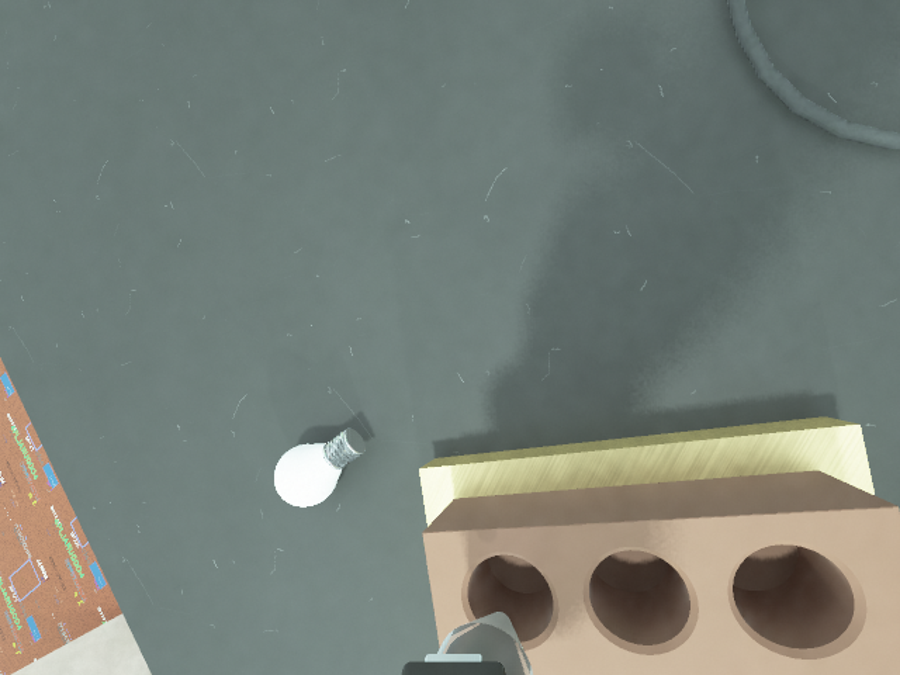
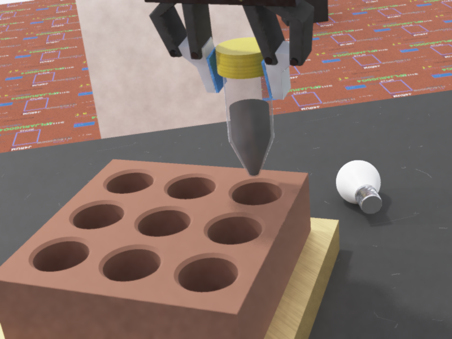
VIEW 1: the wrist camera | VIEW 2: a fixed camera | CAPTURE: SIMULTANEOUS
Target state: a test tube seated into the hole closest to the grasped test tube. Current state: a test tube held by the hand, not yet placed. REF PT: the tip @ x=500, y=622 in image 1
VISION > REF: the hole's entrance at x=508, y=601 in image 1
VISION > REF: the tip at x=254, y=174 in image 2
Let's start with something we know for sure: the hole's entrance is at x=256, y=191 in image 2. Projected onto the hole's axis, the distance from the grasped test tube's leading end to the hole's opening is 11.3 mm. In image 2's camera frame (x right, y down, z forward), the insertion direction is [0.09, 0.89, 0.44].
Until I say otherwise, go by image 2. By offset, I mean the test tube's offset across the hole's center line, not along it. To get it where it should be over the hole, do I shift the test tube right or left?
right

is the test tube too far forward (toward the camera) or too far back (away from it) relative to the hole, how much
too far back, 1.4 mm
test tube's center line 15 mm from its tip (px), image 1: x=491, y=649
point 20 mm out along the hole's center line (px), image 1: x=498, y=633
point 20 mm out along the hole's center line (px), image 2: x=254, y=163
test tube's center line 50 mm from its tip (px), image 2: x=248, y=101
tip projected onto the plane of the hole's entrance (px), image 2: x=255, y=190
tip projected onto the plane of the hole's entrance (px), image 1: x=505, y=604

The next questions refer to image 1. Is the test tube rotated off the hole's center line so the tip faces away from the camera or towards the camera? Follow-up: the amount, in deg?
away, 0.4 degrees
